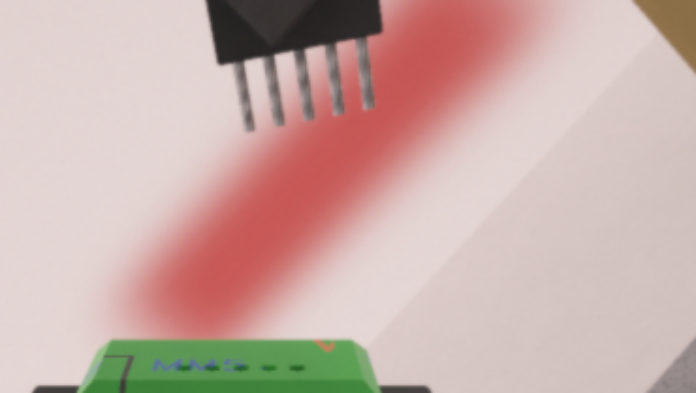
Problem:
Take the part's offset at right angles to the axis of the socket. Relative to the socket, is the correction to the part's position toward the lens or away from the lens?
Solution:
Toward the lens
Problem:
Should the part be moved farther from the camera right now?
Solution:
No
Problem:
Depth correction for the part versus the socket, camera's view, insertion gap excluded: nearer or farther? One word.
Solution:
nearer
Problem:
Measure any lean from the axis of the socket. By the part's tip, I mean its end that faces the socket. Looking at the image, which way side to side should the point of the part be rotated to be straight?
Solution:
Left
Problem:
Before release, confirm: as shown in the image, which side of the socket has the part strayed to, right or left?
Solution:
Right
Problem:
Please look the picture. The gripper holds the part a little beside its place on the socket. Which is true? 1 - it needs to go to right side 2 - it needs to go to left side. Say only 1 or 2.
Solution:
2
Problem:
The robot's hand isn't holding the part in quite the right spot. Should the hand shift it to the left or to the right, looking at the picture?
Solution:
It should shift it to the left.
